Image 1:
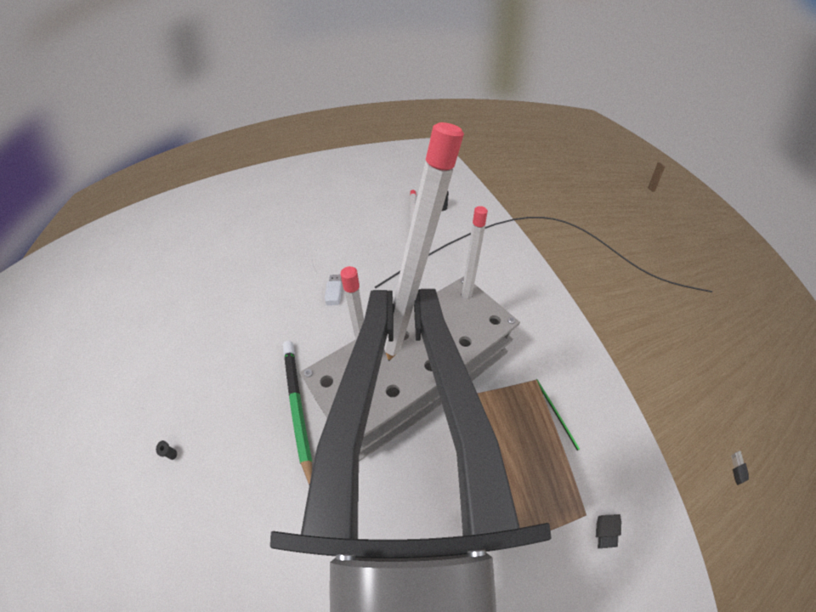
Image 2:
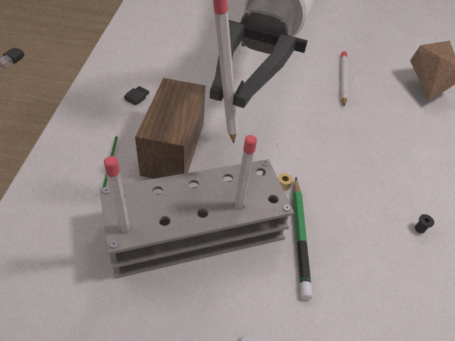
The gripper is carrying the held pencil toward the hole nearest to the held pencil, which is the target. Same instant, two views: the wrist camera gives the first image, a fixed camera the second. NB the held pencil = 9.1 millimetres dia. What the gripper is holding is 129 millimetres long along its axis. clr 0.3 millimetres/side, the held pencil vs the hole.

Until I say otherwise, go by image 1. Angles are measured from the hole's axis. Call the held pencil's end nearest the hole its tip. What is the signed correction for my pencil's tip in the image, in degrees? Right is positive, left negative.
10°

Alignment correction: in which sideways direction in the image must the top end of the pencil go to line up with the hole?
Left

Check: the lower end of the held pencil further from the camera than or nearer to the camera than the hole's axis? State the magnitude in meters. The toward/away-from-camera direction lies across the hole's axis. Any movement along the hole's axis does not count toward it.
nearer, 0.0027 m

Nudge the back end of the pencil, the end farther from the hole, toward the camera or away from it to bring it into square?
Away from it

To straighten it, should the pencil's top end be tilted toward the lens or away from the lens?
Away from the lens, 2 degrees.
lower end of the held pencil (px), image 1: (388, 360)
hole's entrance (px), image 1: (392, 391)
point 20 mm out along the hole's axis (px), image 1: (391, 377)
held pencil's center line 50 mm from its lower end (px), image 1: (403, 303)
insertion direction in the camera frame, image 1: [0.01, 0.65, 0.76]
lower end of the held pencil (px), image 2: (233, 143)
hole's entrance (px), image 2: (228, 177)
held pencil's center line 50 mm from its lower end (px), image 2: (229, 94)
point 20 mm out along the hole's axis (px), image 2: (230, 163)
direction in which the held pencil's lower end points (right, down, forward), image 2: [0.07, 0.70, 0.71]
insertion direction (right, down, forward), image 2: [-0.10, 0.65, 0.75]
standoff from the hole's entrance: 0.0446 m
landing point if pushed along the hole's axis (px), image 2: (229, 175)
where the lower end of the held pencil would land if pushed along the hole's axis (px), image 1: (392, 394)

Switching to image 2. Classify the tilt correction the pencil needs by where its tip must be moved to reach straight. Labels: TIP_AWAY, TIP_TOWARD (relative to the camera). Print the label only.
TIP_AWAY

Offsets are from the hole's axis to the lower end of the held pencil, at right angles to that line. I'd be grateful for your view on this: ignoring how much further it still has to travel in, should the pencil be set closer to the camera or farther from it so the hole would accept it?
closer

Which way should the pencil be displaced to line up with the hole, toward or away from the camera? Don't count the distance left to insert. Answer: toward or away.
toward
